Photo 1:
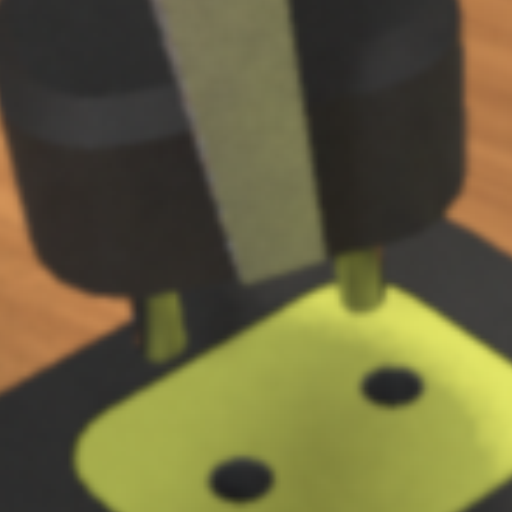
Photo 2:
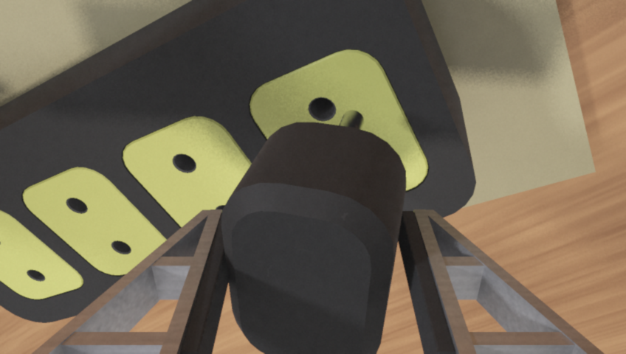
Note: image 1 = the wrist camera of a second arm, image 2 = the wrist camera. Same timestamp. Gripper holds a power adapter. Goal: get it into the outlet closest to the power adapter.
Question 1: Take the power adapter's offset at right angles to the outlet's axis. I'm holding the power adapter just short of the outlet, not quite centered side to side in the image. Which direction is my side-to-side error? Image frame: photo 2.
Rightward.
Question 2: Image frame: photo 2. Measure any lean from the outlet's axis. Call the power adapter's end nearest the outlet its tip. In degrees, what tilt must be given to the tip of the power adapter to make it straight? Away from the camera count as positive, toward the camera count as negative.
-4°
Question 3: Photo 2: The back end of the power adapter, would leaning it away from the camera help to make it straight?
Yes
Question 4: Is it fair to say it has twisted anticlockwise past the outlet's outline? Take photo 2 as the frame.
No
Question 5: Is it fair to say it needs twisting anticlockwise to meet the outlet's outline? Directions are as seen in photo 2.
Yes
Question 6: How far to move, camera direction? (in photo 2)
4.4 mm away from the camera.
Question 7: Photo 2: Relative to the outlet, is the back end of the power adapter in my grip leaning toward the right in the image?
No
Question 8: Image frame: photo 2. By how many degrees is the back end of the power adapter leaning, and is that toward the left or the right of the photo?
7°, toward the left.
